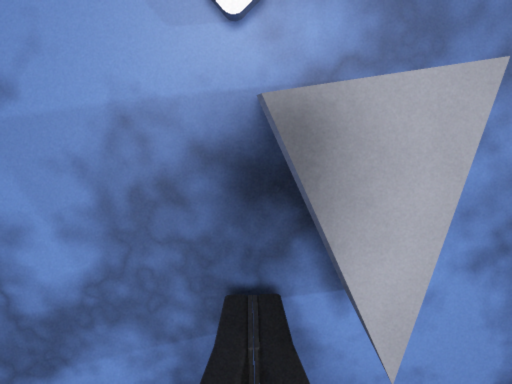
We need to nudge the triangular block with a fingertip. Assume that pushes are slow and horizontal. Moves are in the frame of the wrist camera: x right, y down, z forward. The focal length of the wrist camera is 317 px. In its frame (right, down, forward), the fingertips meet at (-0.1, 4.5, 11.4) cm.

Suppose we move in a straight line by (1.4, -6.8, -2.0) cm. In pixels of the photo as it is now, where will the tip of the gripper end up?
(300, 115)

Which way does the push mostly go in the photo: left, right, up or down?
up

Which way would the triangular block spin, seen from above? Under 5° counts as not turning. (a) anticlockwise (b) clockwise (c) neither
b
